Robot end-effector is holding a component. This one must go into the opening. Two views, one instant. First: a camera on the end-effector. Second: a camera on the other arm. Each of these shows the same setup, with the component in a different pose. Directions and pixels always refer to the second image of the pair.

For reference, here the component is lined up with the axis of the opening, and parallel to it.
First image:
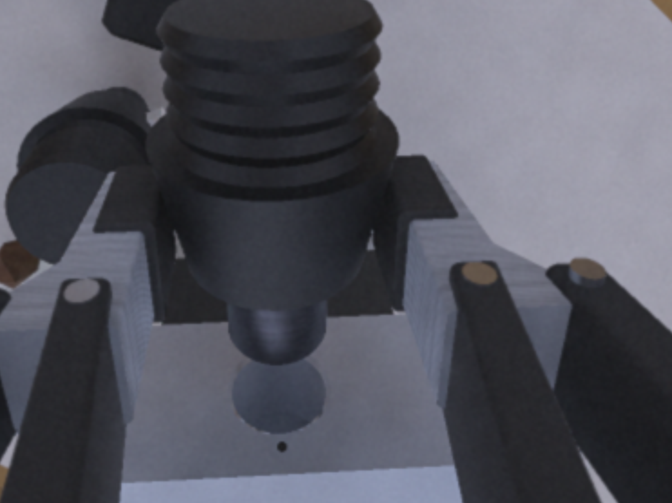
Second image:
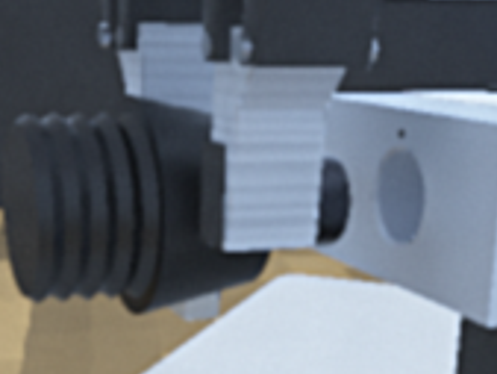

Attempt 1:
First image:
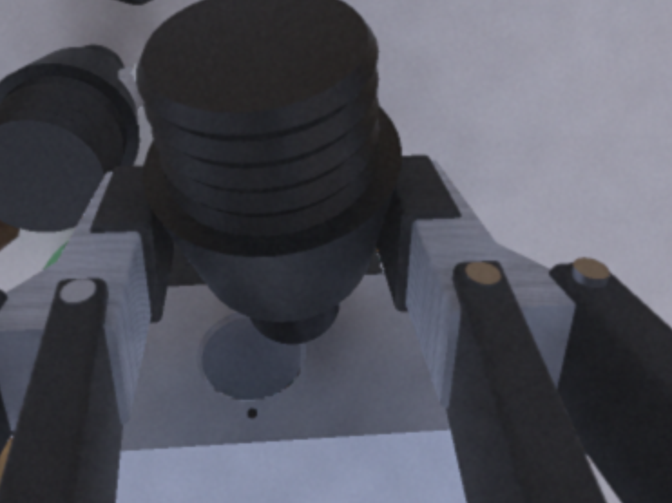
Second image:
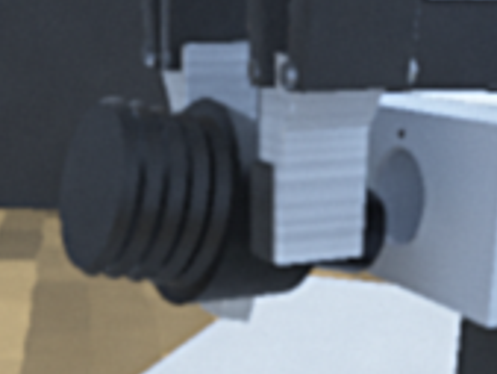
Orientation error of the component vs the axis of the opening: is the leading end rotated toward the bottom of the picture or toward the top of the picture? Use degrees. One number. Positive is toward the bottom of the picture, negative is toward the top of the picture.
10
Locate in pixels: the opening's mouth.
(397,197)
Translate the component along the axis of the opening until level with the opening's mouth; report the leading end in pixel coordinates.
(373,231)

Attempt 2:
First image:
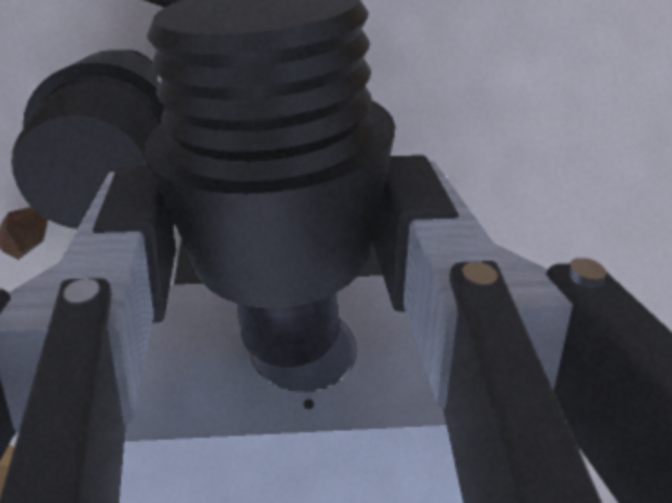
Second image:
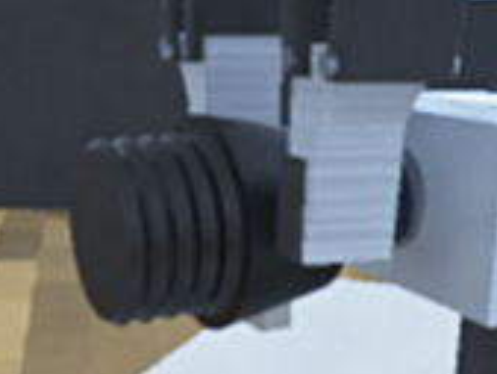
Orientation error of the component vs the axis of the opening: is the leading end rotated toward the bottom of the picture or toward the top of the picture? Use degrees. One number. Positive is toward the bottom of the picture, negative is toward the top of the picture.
-4
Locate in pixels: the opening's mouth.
(397,197)
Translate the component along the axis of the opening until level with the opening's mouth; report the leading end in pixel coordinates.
(402,201)

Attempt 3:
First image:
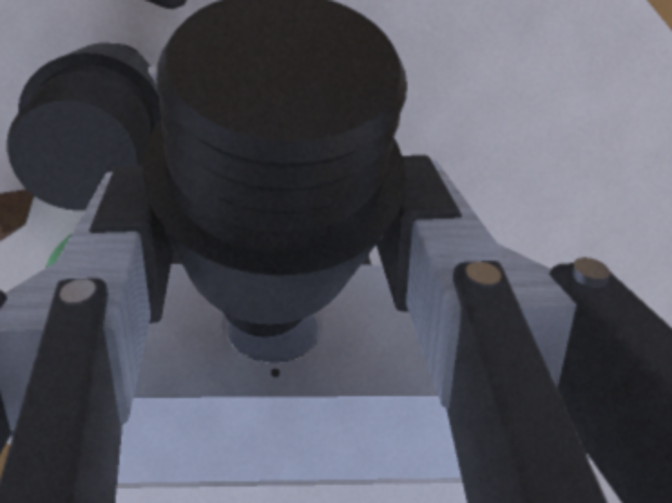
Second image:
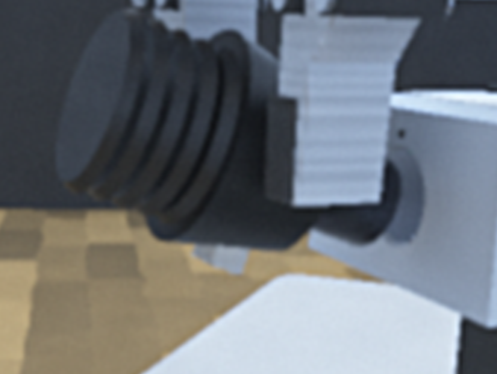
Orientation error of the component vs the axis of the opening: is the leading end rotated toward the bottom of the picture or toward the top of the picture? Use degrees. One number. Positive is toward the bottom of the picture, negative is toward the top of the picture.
19
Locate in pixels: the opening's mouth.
(397,197)
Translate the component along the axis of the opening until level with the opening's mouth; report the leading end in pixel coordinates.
(401,203)

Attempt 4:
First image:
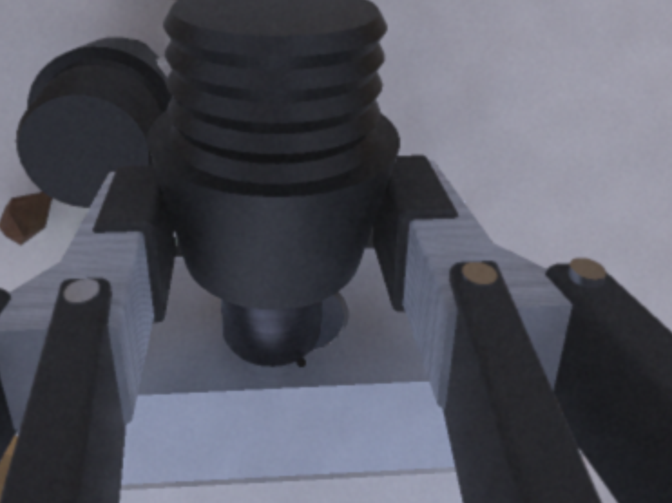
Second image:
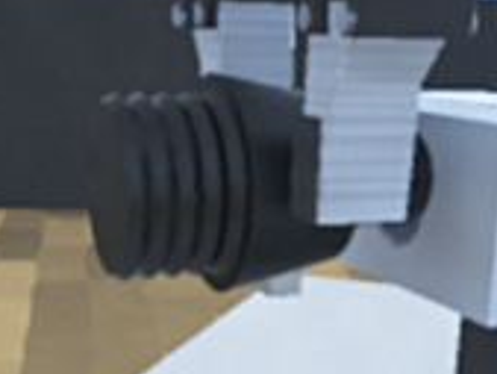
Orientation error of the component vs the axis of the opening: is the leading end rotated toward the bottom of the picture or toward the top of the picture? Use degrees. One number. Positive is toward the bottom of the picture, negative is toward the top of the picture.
-1
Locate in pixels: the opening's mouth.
(397,197)
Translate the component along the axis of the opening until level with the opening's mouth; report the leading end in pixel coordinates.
(412,175)

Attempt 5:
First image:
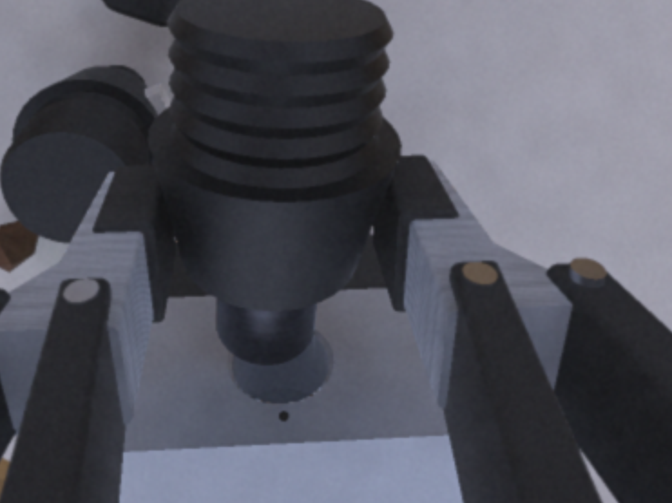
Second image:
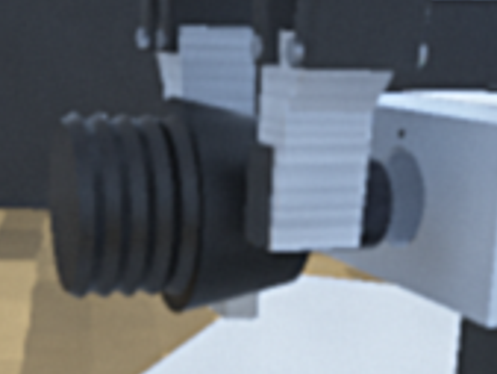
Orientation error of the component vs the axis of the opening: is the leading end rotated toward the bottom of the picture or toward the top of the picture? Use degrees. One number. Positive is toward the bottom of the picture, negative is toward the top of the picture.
1
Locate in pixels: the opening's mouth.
(397,197)
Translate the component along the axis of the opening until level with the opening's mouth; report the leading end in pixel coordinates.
(404,202)
